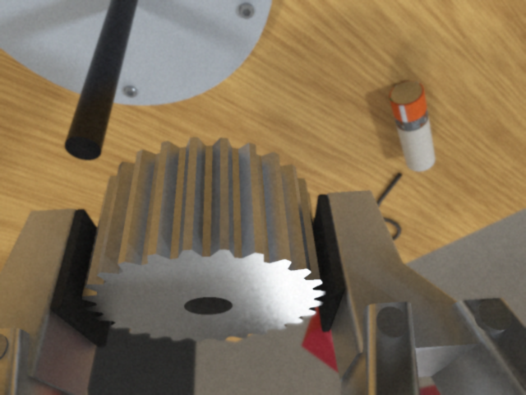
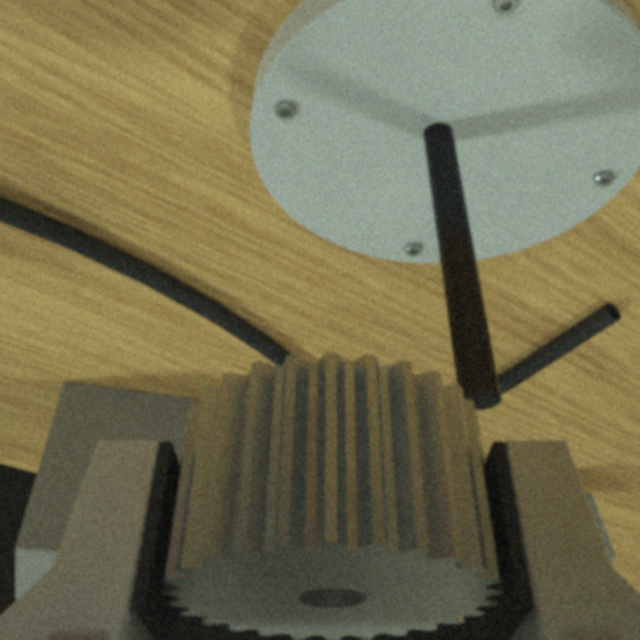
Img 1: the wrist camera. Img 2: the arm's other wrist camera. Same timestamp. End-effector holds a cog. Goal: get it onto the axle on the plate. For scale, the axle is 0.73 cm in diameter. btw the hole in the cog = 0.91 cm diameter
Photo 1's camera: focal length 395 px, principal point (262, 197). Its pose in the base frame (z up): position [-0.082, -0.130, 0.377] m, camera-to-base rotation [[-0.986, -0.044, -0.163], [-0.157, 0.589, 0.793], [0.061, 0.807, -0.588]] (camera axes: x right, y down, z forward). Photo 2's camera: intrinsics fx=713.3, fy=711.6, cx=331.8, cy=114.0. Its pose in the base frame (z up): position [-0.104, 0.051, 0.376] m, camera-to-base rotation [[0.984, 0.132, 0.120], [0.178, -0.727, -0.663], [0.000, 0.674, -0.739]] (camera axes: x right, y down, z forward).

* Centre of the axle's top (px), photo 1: (83, 148)
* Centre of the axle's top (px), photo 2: (480, 400)
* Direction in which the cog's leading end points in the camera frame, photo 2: [0.00, -0.67, 0.74]
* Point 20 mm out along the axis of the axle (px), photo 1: (60, 229)
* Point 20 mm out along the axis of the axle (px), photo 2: (500, 526)
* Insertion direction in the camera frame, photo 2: [0.00, -0.67, 0.74]
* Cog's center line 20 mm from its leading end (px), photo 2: (332, 575)
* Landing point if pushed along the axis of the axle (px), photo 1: (211, 175)
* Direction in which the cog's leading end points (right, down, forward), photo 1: [-0.06, -0.81, 0.59]
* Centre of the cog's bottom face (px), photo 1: (210, 207)
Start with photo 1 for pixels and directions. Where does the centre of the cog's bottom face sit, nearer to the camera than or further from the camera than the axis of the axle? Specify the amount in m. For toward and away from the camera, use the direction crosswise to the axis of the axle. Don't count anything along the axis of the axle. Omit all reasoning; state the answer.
Further, 0.0022 m
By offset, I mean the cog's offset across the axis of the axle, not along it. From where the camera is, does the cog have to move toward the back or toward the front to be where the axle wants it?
front
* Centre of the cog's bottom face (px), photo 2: (332, 425)
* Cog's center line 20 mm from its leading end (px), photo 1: (208, 293)
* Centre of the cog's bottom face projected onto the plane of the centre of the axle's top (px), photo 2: (332, 368)
